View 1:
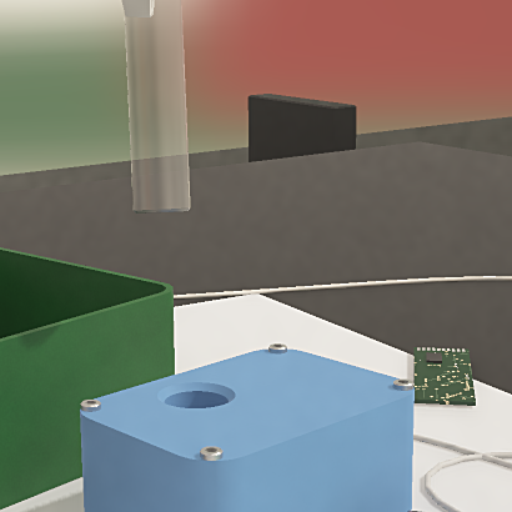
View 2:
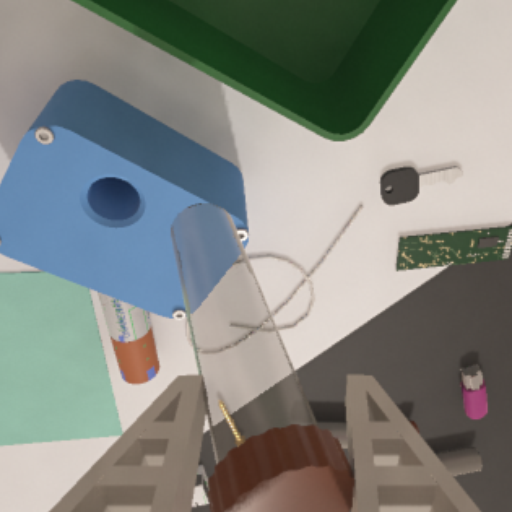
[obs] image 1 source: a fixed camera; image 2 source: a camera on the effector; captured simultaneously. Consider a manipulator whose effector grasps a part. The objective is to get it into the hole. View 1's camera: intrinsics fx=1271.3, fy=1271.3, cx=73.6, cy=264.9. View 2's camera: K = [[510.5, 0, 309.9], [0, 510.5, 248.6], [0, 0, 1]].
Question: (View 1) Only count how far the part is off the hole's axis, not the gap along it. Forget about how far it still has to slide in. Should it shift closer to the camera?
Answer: Yes
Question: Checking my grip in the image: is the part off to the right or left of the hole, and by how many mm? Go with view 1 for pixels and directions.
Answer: Left, 8.9 mm
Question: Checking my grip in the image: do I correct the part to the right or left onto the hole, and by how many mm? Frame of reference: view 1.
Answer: Right, 8.9 mm
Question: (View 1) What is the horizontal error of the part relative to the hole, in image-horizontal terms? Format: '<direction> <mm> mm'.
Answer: left 8.9 mm
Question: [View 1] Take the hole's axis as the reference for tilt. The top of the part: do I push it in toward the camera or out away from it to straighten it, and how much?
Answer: In toward the camera, 10 degrees
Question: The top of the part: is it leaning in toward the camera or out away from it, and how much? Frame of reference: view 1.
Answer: Out away from the camera, 10 degrees
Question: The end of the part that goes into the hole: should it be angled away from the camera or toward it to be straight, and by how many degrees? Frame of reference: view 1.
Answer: Away from the camera, 10°
